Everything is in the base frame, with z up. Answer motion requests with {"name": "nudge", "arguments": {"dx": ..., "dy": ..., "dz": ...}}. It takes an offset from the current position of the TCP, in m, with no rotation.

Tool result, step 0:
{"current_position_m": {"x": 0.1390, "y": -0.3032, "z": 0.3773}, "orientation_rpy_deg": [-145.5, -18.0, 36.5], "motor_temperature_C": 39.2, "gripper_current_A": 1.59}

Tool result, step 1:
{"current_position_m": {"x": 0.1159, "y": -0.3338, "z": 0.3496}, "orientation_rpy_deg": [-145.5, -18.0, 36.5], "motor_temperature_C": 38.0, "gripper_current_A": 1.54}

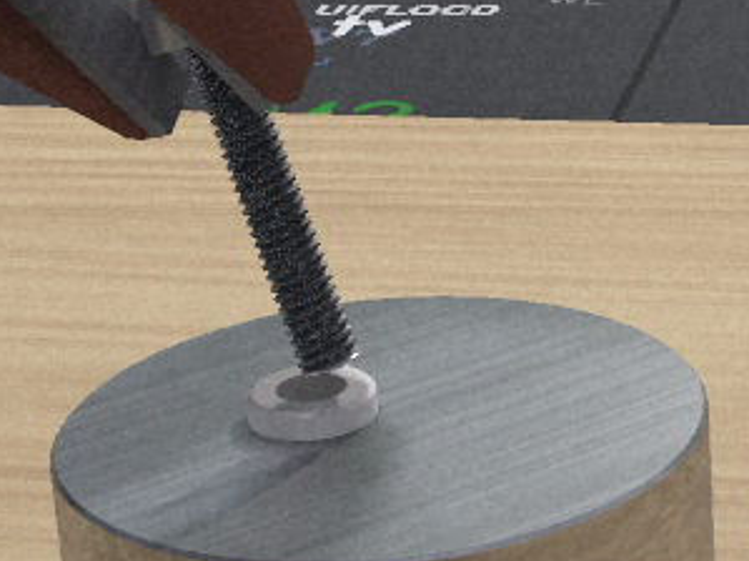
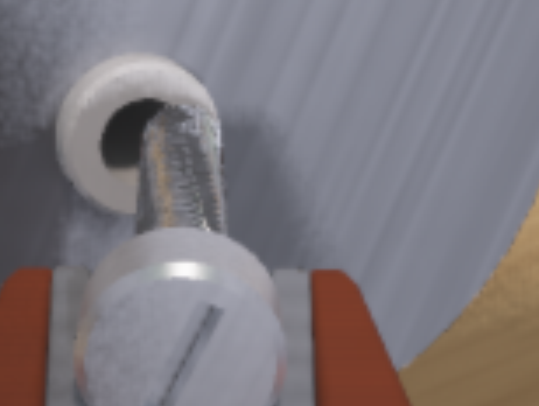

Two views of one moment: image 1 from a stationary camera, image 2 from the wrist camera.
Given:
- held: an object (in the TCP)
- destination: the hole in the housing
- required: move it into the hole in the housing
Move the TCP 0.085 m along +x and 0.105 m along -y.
{"name": "nudge", "arguments": {"dx": 0.0850, "dy": -0.1050, "dz": 0.0000}}
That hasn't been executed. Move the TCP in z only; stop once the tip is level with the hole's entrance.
{"name": "nudge", "arguments": {"dx": 0.0000, "dy": 0.0000, "dz": -0.0019}}
